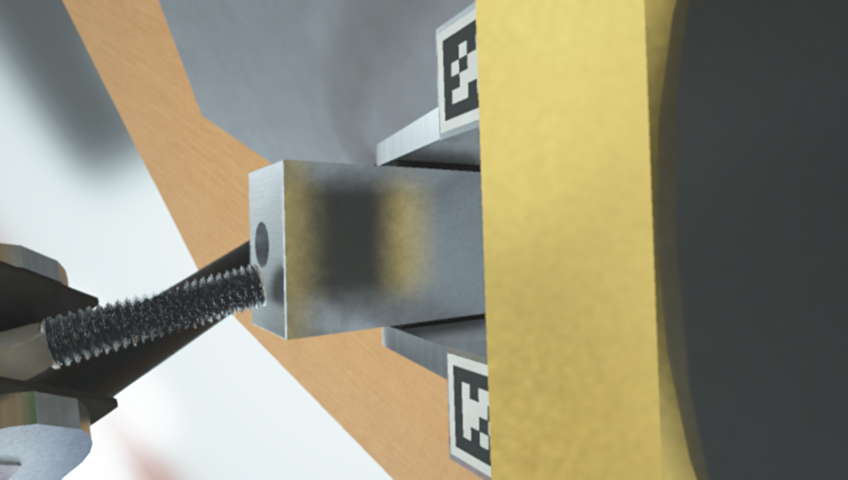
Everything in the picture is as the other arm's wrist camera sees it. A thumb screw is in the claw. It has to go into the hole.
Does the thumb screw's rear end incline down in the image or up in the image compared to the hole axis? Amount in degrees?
Down, 12.2°
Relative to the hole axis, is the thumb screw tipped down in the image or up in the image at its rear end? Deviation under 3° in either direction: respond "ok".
Down
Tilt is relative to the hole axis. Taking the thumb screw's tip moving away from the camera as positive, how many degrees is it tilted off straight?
-6.6°
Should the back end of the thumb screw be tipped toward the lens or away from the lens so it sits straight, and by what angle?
Toward the lens, 6.6°
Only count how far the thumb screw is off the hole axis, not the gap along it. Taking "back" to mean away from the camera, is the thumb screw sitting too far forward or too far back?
too far forward
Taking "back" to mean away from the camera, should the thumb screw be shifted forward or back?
back
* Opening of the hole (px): (261, 244)
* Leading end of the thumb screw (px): (260, 284)
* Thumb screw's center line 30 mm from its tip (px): (59, 340)
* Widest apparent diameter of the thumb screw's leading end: 44 px
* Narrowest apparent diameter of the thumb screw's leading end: 7 px
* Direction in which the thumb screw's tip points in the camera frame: [0.86, -0.24, 0.46]
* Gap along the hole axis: 2 mm
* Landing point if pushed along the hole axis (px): (270, 283)
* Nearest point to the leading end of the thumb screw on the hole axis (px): (252, 244)
